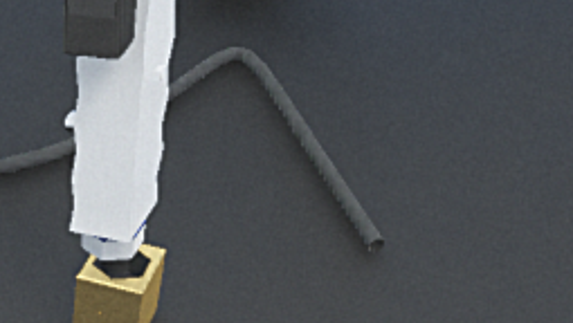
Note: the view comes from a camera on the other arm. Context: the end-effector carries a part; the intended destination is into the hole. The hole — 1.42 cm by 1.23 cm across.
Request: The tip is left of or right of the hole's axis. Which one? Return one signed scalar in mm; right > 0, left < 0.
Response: -3
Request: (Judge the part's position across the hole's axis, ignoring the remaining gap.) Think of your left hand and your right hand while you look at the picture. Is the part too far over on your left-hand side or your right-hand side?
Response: It's too far over on the left-hand side.
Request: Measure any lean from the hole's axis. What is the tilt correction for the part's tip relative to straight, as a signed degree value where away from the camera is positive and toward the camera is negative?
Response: +4°
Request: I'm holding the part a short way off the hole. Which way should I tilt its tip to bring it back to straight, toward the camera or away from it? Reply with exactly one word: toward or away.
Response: away
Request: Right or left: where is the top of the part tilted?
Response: left
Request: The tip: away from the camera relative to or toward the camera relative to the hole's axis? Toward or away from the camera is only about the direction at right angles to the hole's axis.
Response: toward
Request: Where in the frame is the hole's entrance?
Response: (121, 262)
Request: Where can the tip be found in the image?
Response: (112, 245)
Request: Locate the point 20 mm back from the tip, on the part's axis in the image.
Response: (118, 161)
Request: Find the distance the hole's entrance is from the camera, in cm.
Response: 24.9 cm
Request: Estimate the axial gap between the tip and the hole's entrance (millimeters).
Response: 6
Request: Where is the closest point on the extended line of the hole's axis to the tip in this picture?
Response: (124, 240)
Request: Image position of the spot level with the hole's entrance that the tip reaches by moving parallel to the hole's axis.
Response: (109, 267)
